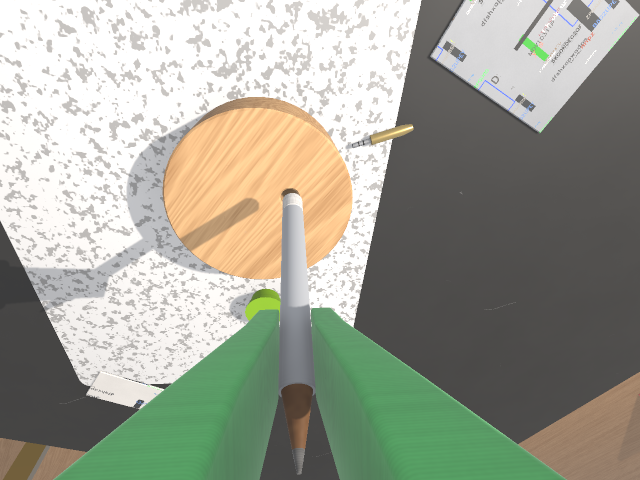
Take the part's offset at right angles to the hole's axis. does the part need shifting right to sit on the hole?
no
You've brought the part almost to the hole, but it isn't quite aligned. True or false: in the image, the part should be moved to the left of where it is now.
True
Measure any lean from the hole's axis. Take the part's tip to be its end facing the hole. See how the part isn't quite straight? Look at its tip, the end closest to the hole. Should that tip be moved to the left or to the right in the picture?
Left
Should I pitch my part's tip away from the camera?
Yes.
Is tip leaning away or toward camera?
toward
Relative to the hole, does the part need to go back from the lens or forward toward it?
Back from the lens, 9.7 mm.
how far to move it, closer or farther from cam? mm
farther, 9.7 mm
